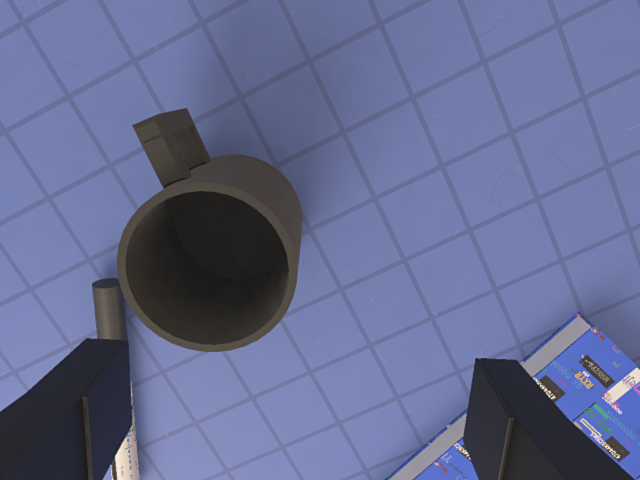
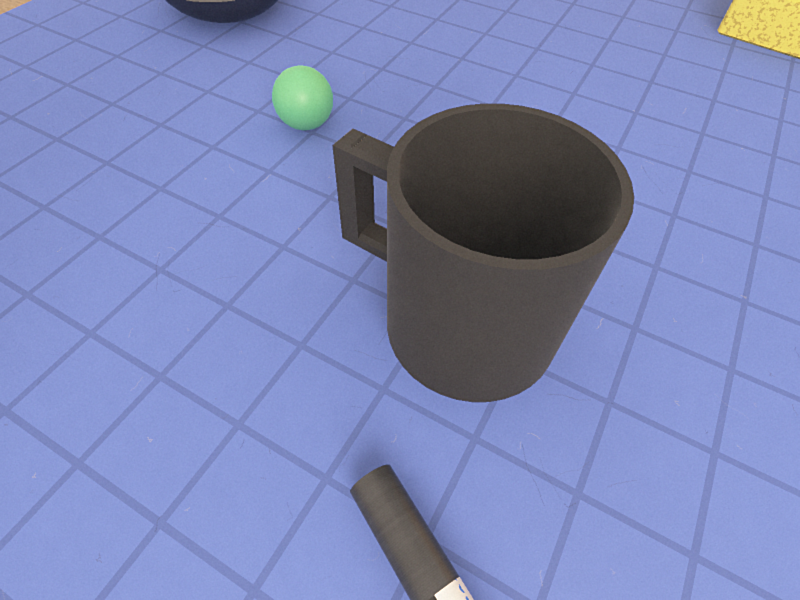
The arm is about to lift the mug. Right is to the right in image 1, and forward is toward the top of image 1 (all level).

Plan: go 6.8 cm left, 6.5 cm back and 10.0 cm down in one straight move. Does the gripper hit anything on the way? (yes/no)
no
